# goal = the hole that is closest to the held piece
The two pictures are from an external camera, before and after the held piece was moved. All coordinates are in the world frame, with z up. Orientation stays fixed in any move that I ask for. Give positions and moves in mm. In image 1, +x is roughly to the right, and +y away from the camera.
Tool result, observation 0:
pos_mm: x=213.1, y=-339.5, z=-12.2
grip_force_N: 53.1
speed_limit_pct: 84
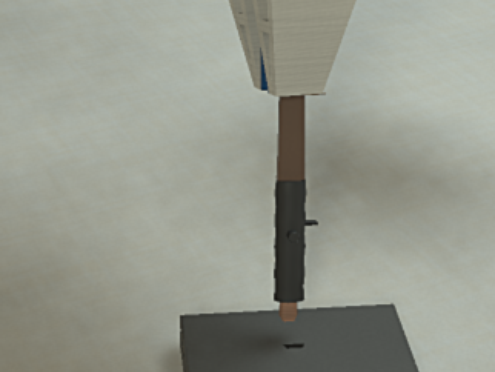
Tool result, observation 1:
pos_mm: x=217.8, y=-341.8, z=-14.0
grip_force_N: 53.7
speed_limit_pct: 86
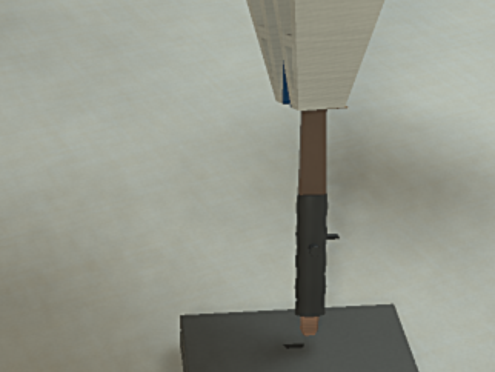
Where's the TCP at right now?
x=217.8, y=-341.8, z=-14.0

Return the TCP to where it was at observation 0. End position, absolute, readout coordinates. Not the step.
x=213.1, y=-339.5, z=-12.2

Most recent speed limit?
86%
